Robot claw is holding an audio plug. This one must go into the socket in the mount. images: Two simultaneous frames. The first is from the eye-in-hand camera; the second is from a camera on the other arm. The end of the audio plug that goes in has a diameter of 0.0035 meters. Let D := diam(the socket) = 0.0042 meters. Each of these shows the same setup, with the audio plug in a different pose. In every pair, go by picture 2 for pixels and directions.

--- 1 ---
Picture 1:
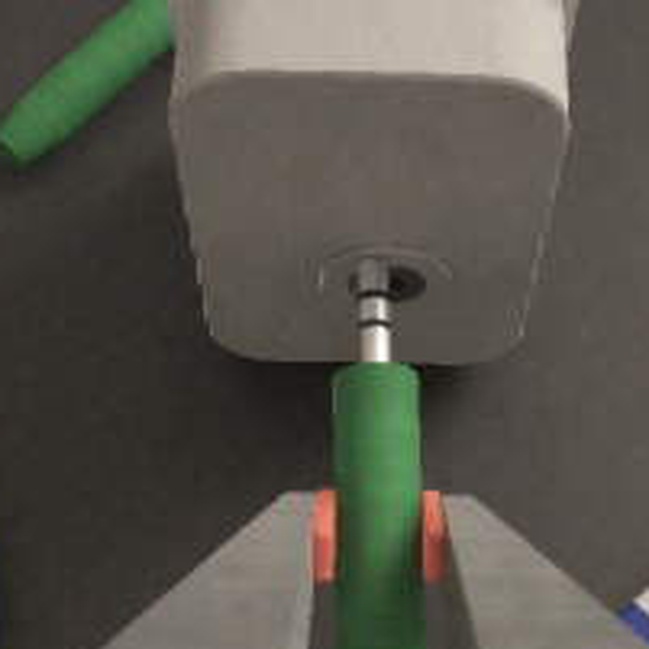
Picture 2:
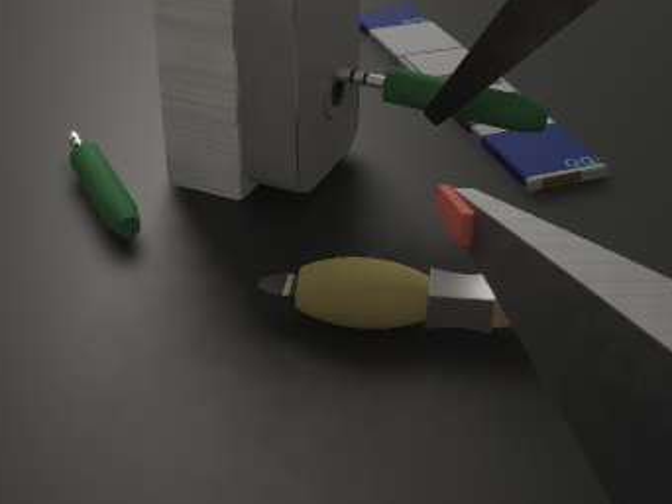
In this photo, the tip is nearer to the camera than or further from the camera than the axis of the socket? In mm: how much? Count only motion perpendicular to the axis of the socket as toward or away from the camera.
Nearer, 4.0 mm
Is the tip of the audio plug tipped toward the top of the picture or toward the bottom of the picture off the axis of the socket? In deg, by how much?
Up, 2 deg
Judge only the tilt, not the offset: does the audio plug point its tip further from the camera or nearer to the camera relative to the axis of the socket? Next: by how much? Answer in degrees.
Nearer, 3 deg
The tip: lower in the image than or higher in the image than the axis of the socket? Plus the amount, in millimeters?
Higher, 4.3 mm
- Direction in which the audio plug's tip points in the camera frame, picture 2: [-0.89, -0.24, 0.40]

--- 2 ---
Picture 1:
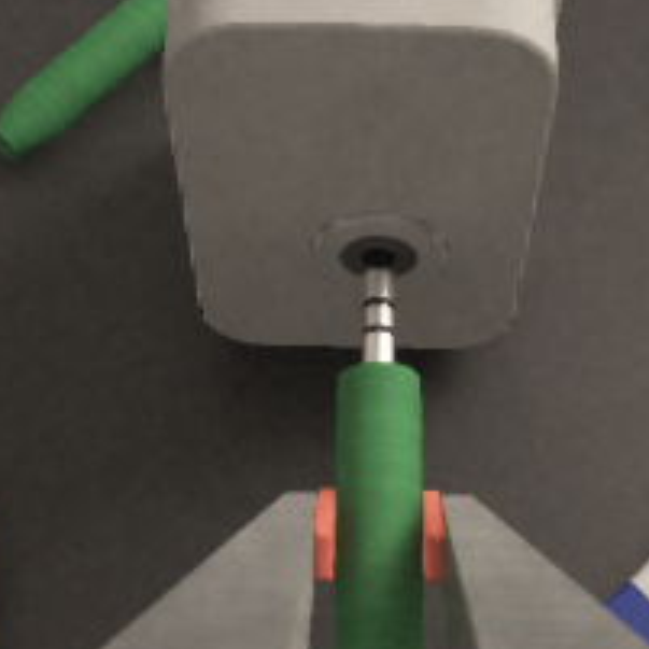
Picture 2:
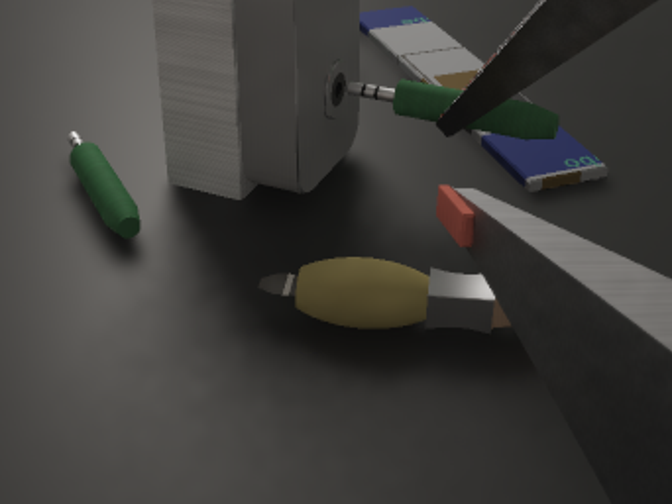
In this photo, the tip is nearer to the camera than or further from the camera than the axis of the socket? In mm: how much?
Nearer, 0.5 mm
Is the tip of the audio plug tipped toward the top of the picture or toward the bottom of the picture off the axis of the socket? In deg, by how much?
0 deg
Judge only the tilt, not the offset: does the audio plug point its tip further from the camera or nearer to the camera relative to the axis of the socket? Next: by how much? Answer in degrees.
Nearer, 1 deg
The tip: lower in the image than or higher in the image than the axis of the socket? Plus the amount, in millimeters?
Higher, 1.0 mm
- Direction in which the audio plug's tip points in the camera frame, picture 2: [-0.87, -0.20, 0.44]
